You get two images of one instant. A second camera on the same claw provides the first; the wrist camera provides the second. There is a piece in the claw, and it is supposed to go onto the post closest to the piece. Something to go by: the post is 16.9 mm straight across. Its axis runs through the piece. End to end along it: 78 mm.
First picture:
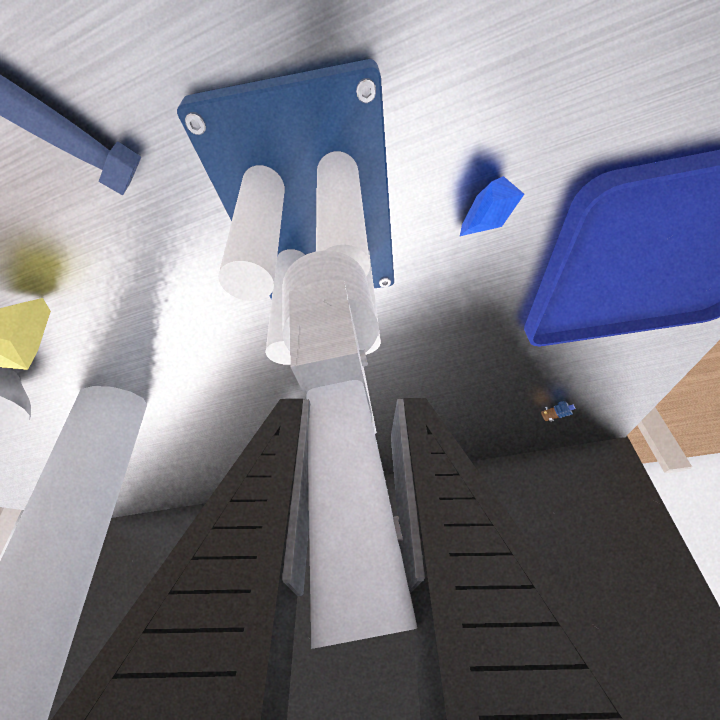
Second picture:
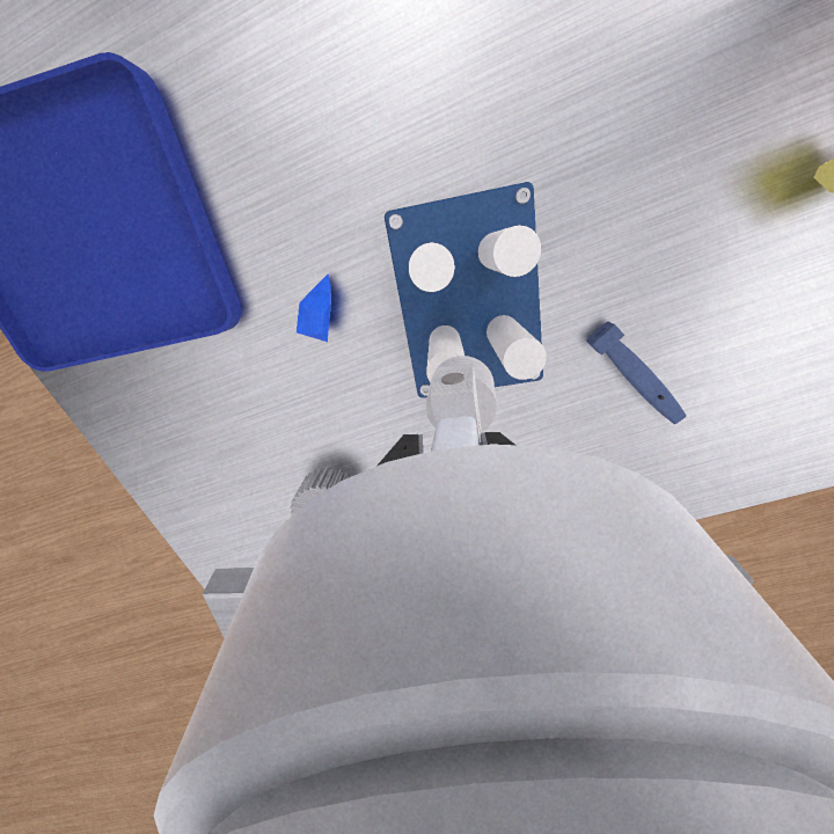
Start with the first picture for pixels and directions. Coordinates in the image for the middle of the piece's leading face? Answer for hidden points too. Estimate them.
(325, 287)
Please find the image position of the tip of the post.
(343, 267)
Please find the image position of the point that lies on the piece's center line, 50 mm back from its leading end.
(346, 449)
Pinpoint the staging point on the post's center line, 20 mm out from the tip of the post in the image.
(345, 315)
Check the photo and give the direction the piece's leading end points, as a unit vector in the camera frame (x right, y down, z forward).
[-0.15, -0.76, 0.63]
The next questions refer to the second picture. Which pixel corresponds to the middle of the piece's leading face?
(461, 385)
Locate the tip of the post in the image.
(447, 371)
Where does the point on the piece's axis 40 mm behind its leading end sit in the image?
(458, 441)
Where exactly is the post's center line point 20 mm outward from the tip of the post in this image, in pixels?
(448, 387)
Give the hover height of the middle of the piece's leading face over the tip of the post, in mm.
10.9 mm
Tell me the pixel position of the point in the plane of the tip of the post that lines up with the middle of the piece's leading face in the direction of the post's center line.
(460, 376)
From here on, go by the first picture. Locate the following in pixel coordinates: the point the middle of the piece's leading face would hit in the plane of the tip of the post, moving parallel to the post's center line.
(325, 262)
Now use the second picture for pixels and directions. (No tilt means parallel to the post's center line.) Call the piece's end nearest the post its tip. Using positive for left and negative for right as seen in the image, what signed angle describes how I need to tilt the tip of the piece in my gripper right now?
5°
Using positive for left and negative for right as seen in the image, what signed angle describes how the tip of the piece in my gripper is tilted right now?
-5°
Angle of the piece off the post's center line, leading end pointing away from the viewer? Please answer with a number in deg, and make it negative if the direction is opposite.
-5
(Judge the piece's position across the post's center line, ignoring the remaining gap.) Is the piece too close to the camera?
No.
